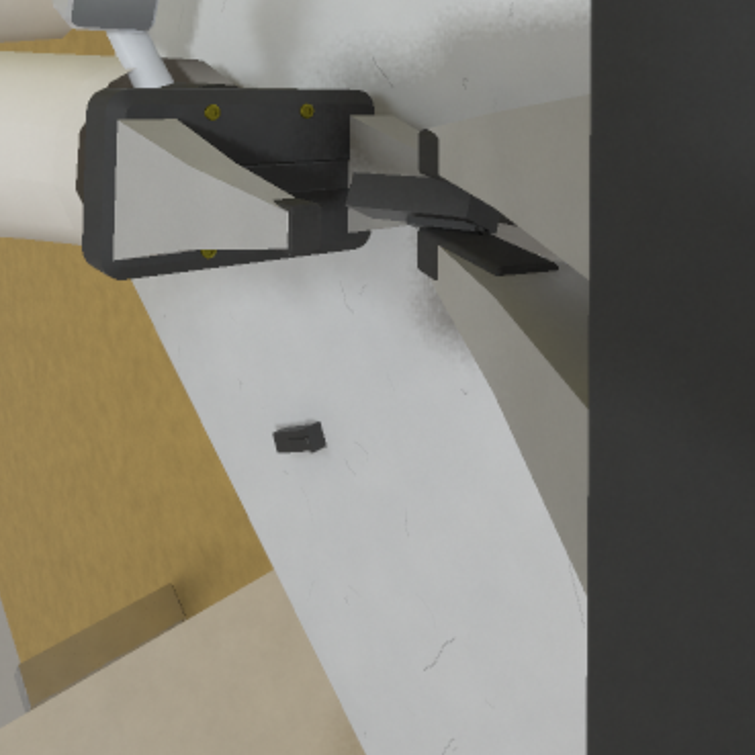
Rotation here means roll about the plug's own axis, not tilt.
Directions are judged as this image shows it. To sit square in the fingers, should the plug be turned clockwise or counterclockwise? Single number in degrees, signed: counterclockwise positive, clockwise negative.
25

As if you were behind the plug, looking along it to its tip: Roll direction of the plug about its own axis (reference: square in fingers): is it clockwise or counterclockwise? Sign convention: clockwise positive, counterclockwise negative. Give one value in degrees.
25
